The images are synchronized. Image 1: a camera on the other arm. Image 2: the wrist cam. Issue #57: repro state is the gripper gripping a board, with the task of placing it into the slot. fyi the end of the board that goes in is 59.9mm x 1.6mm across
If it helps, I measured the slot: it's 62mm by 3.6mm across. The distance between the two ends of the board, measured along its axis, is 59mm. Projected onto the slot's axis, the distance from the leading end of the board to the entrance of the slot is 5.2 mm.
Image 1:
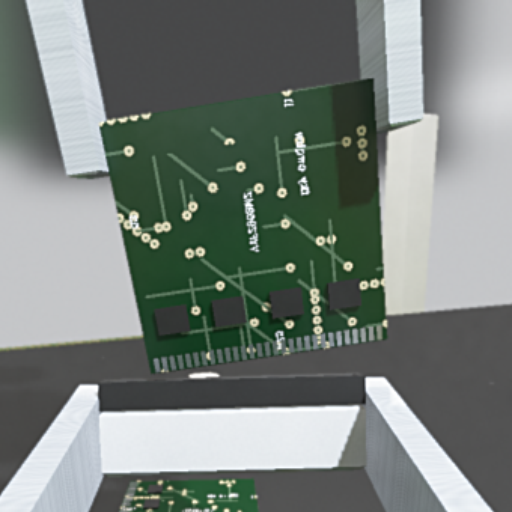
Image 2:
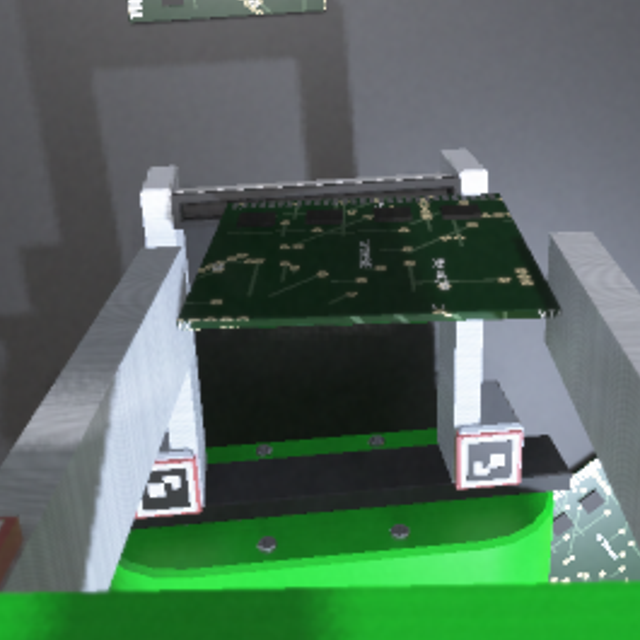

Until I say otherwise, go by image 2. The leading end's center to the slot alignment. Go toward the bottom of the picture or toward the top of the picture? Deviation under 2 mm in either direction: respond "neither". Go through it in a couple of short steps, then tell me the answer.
Leading end at (362, 201), slot at (318, 203)
Gap along the axis ≈ 5.2 mm
Pushed straight in, it lands at (359, 199)
Its miss has a component of 3.5 px toward the top of the picture
Scale that way ≈ 4.39 px/mm
Offset = 3.5 / 4.39 = 0.8 mm
Answer: neither
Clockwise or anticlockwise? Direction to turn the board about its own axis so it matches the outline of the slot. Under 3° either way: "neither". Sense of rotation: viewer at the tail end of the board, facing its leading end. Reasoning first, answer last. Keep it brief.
Across its leading end, its midline runs from (232, 206) to (494, 196)
Matched to the slot, that would run from (232, 206) to (494, 196)
So it's rolled about 0°
Answer: neither
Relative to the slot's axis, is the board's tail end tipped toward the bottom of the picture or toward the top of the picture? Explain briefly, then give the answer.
Leading end at (362, 201)
50 mm back along its center line: (366, 296)
If it were straight, that would be at (400, 226)
The difference has a component of 71.2 px toward the bottom of the picture
At about 6.03 px/mm, that's 71.2 / 6.03 = 11.8 mm
Its tail end leans asin(11.8 / 50) = 14° that way, so its leading end points toward the top of the picture
Answer: Down
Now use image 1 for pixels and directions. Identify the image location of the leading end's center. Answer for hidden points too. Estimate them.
(268, 356)
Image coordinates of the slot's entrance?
(231, 377)
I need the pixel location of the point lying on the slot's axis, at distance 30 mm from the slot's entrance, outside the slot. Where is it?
(228, 257)
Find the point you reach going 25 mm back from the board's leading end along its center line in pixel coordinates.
(255, 257)
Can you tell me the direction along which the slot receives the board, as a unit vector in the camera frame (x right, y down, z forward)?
[0.03, 0.99, 0.10]
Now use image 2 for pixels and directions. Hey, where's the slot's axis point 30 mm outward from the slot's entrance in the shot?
(330, 216)
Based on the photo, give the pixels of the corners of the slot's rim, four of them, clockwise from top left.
(180, 204), (452, 187), (453, 202), (181, 220)
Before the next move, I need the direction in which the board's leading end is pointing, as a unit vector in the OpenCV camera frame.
[0.03, -0.34, 0.94]
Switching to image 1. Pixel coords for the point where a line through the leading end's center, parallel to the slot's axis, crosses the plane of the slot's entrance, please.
(268, 376)
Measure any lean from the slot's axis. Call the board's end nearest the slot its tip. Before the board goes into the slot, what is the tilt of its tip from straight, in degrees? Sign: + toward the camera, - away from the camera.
-14°
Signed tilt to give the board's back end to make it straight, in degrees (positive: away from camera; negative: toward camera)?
+14°
